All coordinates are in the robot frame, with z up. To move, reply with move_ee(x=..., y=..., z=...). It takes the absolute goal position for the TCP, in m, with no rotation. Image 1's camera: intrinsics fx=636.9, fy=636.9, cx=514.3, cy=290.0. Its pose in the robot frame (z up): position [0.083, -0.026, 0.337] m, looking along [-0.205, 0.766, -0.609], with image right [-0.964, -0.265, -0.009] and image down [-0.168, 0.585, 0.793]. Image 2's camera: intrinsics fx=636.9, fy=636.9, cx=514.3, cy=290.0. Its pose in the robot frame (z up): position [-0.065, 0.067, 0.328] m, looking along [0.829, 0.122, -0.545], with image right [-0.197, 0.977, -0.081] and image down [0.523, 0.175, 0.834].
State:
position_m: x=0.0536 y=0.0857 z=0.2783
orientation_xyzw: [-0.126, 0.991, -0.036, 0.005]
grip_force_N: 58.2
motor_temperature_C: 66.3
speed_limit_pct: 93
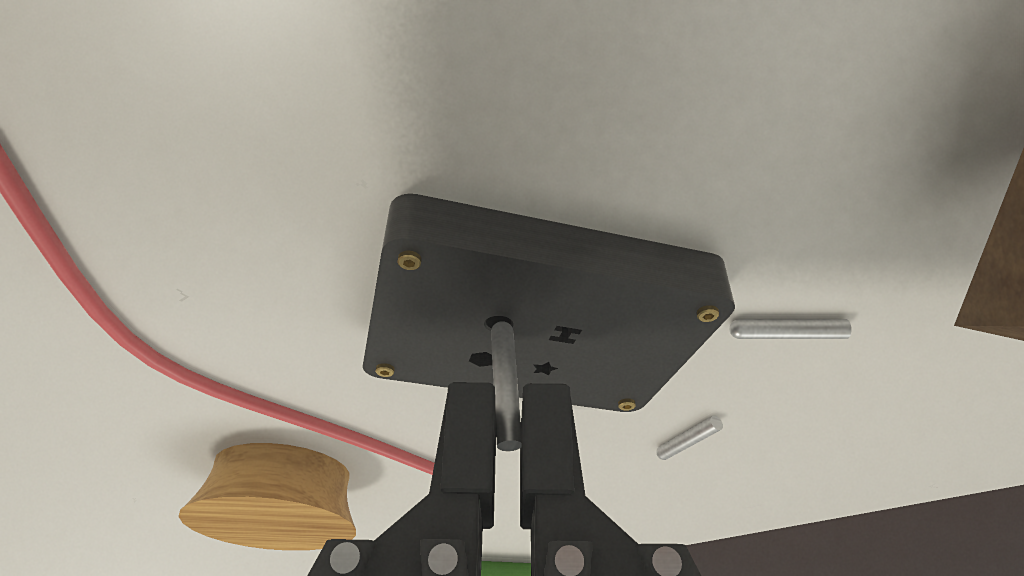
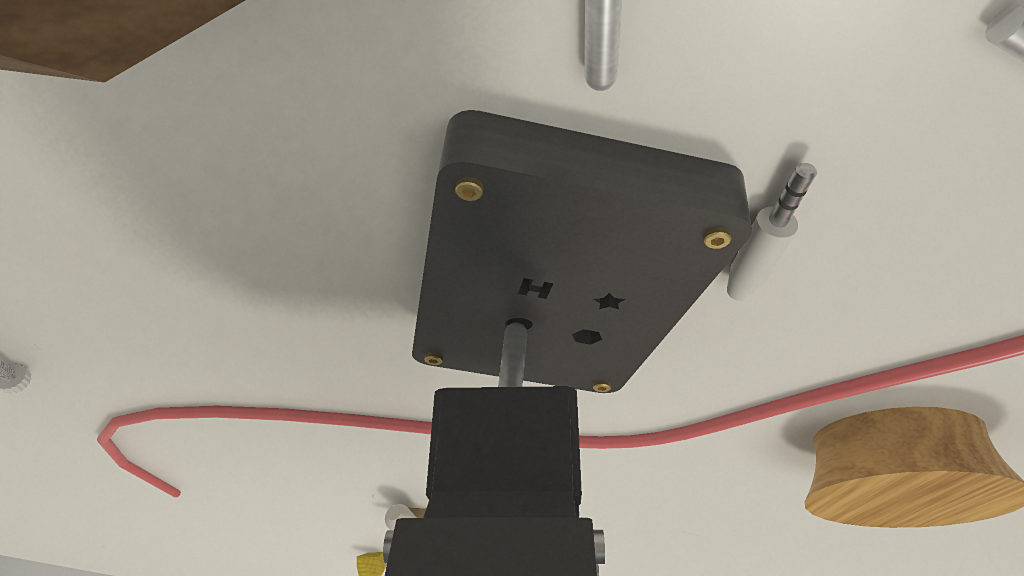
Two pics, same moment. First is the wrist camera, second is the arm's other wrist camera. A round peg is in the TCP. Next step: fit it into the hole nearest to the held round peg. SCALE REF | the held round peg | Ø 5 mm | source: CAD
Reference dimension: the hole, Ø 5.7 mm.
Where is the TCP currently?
x=0.0536 y=0.0857 z=0.2783
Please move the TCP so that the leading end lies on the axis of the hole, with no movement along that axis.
move_ee(x=0.0541, y=0.0864, z=0.2783)
